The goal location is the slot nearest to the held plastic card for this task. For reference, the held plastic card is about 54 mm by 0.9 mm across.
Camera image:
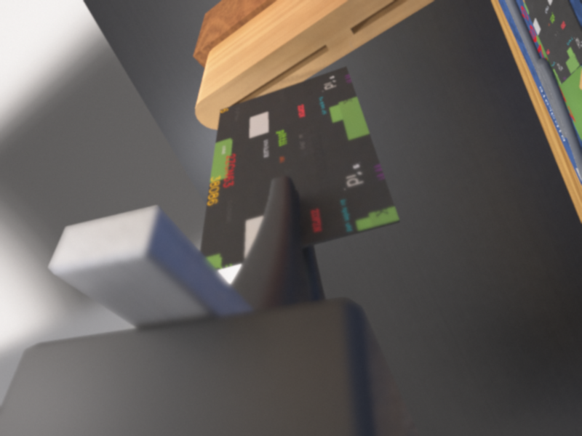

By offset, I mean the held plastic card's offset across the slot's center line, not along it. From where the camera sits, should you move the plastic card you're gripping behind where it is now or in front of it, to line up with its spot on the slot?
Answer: Behind
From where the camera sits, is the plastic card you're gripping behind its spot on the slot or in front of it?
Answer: In front
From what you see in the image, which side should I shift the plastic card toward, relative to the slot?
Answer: The left
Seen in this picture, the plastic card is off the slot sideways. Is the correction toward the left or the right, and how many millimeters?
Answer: Toward the left, 4.6 mm
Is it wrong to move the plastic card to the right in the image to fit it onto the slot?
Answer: Yes
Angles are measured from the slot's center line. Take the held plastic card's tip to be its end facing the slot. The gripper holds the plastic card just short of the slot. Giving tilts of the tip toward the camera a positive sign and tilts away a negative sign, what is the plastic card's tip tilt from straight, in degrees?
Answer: -7°
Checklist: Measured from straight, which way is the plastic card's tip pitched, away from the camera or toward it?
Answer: The tip is pitched 7° away from the camera.
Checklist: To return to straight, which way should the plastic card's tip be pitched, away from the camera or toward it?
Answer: The tip should be pitched 7° toward the camera.
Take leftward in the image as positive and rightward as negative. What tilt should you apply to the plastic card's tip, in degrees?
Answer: -3°
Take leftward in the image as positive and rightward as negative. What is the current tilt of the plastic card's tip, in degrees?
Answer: 3°
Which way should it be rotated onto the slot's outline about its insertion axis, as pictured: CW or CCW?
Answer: CCW
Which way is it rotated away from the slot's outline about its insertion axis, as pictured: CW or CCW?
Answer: CW
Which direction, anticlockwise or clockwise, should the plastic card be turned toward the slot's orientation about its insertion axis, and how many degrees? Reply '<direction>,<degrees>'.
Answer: anticlockwise,17
